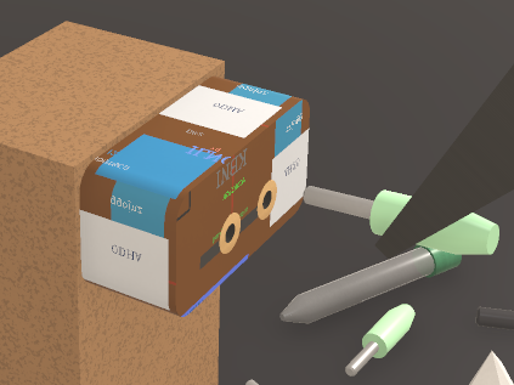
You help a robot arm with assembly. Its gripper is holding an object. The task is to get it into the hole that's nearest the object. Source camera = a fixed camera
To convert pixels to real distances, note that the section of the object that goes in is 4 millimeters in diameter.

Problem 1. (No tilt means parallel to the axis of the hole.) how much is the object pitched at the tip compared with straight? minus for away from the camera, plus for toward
-6°
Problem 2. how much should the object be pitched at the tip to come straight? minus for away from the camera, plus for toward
+6°
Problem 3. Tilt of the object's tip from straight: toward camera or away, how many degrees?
Away, 6°
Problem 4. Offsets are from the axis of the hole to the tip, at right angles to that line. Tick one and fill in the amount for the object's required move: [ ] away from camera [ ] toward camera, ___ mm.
Toward camera, 1 mm
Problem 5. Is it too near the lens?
No
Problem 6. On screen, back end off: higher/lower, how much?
Higher, 3°
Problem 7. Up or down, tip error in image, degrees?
Down 3°
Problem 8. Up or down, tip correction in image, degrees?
Up 3°
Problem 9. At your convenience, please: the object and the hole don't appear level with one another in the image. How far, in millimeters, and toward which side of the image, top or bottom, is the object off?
Toward the top, 4 mm
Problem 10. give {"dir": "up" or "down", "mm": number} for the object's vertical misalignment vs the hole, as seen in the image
{"dir": "up", "mm": 4}
